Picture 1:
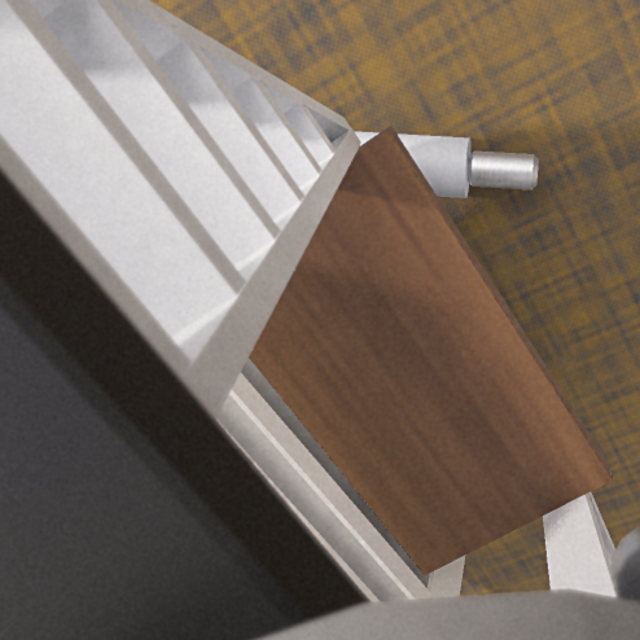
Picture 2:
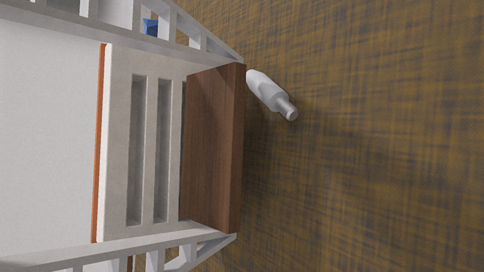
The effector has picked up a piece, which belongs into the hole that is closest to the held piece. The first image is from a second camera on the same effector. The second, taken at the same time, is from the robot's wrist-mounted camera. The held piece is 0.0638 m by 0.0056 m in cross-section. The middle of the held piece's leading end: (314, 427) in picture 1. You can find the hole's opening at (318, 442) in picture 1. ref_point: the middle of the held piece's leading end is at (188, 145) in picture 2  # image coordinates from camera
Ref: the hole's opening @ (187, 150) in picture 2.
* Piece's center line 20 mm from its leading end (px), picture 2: (213, 146)
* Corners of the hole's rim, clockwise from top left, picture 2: (183, 81), (195, 83), (191, 220), (178, 221)

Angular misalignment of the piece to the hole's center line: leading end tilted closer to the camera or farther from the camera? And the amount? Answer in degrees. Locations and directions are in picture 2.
8 deg closer

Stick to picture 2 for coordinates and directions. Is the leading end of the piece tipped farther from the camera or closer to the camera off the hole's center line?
Closer
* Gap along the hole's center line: 1 mm
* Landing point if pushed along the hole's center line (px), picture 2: (187, 145)

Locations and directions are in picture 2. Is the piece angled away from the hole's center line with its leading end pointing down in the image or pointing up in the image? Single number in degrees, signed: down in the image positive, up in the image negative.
-2

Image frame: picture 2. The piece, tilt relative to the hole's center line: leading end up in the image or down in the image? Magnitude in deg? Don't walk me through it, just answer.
2 deg up
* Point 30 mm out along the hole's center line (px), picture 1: (474, 359)

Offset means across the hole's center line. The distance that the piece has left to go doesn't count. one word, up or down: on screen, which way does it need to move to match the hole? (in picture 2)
down

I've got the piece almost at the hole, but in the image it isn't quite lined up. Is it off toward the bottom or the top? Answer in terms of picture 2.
top
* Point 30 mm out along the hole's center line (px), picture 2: (217, 151)
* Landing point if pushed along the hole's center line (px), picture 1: (308, 430)

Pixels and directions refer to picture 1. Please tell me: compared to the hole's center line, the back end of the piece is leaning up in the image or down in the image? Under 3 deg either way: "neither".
neither
